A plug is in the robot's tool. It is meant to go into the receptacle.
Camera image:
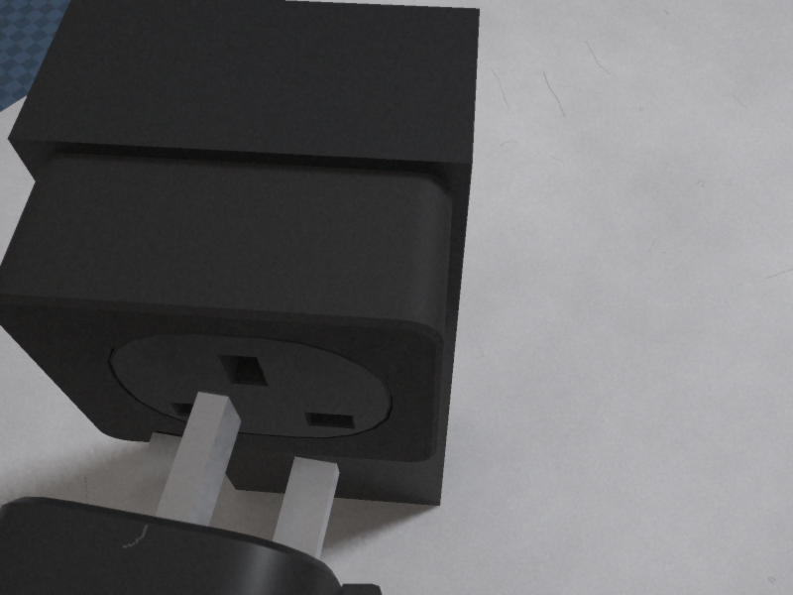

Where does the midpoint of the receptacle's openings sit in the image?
[253, 392]

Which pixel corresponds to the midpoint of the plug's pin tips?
[233, 425]

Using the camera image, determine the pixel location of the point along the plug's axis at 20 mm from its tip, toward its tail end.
[187, 571]

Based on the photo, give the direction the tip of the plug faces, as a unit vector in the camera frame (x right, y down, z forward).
[0.18, -0.84, 0.51]

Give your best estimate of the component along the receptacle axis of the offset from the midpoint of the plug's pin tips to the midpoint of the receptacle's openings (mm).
8.5 mm

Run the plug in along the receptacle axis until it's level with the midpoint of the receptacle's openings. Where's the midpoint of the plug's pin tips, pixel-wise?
[244, 370]

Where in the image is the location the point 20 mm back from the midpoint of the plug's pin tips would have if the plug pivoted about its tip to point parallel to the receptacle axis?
[203, 573]

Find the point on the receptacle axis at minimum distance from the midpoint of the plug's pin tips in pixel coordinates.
[243, 444]

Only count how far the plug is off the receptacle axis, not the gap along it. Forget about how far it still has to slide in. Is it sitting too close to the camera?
Yes

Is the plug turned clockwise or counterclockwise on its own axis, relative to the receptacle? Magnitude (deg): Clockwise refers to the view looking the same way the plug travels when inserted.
Counterclockwise, 1 deg

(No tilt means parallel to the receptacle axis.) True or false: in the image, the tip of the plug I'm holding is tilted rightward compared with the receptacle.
True

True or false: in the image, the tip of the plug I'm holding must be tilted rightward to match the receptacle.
False

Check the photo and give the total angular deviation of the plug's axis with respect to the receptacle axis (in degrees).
6 deg
